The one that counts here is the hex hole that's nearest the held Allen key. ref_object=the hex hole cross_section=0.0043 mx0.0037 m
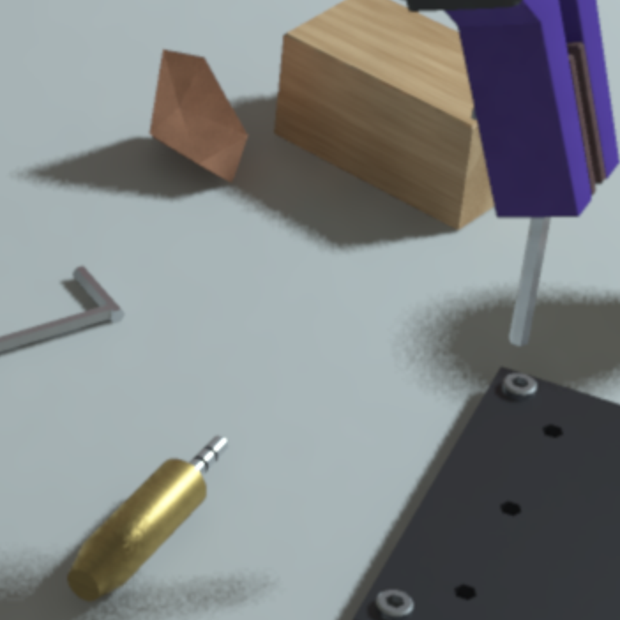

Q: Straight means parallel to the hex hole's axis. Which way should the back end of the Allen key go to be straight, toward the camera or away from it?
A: Toward the camera, by 5°.
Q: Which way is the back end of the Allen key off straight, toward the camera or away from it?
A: Away from the camera, by 5°.
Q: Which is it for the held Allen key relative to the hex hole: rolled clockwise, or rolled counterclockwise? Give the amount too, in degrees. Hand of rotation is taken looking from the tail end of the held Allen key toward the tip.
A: Unclear from this view: somewhere between 19° clockwise and 15° counterclockwise. A closer look or another angle would help.
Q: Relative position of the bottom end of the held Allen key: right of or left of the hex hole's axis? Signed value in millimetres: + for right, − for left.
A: -3.4
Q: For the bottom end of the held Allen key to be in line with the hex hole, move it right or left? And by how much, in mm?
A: right, 3.4 mm
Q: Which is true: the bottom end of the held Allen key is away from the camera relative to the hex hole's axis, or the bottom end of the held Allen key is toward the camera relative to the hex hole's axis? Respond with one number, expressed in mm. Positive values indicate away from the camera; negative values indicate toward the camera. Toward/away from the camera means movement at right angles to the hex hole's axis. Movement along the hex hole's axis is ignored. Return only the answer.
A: 0.3
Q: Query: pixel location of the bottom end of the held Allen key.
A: [518, 341]
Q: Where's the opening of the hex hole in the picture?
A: [510, 508]
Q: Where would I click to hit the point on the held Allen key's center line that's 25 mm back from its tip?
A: [540, 220]
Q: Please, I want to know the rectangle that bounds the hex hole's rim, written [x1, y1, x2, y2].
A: [499, 501, 521, 516]
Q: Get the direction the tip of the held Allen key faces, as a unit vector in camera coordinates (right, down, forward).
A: [-0.07, 0.88, 0.47]
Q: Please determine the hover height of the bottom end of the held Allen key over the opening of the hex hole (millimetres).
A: 37.7 mm
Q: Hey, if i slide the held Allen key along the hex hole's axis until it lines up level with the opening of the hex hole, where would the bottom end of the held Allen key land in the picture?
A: [492, 504]
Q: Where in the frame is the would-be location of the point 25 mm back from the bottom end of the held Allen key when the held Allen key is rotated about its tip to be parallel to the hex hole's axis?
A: [536, 226]
